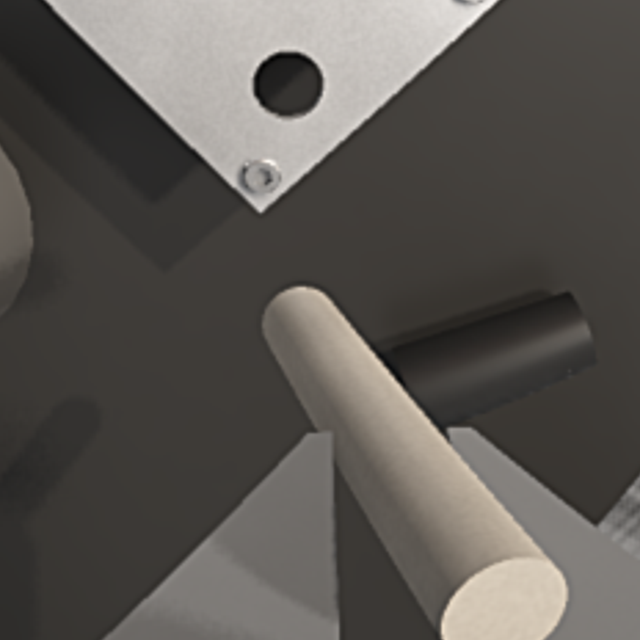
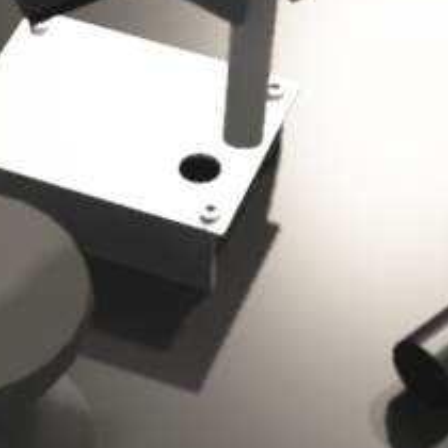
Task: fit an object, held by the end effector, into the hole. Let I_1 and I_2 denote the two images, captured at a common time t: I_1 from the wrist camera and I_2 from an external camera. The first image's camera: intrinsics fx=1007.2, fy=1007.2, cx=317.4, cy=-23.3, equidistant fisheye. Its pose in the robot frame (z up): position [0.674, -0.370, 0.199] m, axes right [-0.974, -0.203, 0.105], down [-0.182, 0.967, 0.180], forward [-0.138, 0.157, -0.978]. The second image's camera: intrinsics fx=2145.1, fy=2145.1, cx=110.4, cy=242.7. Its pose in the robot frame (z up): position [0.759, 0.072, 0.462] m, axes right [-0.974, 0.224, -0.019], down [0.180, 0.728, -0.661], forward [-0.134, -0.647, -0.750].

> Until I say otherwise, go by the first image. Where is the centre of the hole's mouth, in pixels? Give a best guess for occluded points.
[288, 85]

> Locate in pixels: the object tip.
[299, 322]

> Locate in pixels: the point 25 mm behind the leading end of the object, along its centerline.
[343, 386]

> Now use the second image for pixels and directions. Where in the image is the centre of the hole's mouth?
[199, 168]

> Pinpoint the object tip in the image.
[242, 138]

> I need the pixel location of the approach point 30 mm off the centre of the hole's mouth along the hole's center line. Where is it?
[201, 90]

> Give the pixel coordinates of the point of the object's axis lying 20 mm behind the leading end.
[248, 72]

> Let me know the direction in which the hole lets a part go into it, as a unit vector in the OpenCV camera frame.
[0.02, 0.66, 0.75]

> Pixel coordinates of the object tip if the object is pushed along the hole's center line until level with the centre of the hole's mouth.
[238, 234]

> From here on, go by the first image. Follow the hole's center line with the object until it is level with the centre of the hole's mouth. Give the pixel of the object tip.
[281, 222]

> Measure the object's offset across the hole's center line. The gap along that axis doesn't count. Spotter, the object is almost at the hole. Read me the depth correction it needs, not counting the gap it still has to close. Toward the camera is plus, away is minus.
+26 mm

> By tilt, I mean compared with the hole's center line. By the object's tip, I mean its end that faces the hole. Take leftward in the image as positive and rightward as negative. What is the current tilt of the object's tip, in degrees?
10°

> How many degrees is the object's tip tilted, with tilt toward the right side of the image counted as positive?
-10°

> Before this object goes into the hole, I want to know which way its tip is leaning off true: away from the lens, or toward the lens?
Away from the lens

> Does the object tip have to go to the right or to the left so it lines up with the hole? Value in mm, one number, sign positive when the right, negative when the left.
6

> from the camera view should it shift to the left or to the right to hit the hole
to the right
